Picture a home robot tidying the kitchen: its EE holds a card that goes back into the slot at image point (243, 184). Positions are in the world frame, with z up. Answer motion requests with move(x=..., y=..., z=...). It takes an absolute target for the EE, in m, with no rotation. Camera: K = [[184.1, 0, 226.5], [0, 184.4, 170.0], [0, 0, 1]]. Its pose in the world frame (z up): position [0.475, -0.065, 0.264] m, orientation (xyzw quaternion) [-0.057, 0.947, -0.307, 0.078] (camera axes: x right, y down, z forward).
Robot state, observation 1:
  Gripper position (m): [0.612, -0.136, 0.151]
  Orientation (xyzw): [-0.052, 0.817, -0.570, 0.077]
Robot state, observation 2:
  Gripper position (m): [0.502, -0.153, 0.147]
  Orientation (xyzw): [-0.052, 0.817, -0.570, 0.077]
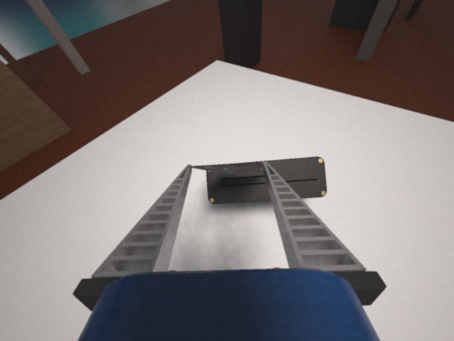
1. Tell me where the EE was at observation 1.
[0.612, -0.136, 0.151]
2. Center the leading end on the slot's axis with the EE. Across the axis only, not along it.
move(x=0.502, y=-0.140, z=0.138)
